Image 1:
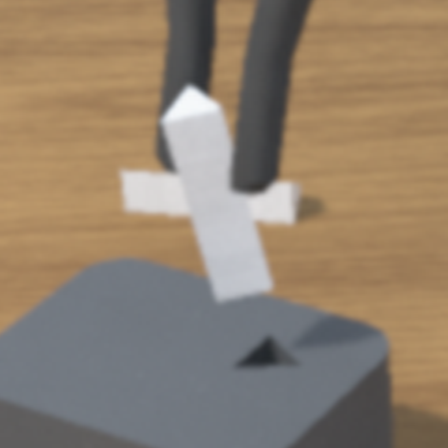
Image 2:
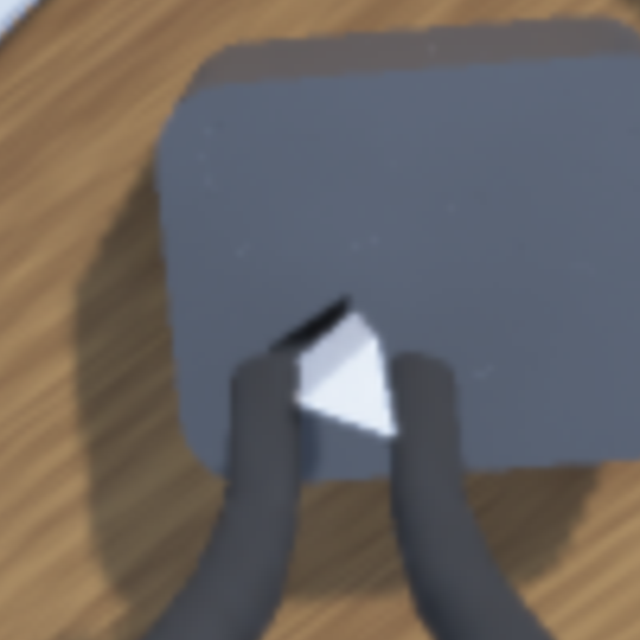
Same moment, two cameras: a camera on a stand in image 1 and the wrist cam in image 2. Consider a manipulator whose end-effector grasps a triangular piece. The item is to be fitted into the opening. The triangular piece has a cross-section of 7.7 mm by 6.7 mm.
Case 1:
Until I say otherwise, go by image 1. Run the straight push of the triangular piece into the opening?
No. Tilt the triangular piece's tail end 10° right and 5° away from the camera, pivoting on its tip. Twist it 6° clockwise, as seen from its tail end. Shift the triangular piece 3 mm right. Then slide it straight in.

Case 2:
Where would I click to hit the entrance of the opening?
(268, 355)

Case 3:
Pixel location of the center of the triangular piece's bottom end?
(244, 285)

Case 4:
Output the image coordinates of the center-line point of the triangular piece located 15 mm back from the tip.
(217, 195)

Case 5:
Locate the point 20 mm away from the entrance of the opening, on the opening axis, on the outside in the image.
(259, 228)

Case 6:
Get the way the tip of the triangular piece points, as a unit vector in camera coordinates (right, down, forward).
[0.20, 0.75, 0.63]

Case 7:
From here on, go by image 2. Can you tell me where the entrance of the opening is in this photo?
(323, 344)

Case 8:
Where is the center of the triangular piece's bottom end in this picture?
(338, 358)

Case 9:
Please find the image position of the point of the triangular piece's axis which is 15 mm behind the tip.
(346, 374)

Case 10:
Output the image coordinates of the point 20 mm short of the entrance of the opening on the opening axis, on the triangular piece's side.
(316, 405)

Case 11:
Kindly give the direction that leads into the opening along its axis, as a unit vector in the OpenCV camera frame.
[0.03, -0.17, 0.99]

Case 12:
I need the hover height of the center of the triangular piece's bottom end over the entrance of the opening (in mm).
12

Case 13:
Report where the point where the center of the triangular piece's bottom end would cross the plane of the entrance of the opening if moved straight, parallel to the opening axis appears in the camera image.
(341, 325)

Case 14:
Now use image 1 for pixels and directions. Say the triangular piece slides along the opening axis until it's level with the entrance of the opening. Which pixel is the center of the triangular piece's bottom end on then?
(250, 358)

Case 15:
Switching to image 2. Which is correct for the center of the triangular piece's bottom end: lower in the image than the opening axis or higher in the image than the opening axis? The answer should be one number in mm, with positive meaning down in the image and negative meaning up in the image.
-2

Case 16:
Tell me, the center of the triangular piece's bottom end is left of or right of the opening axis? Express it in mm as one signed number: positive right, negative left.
2
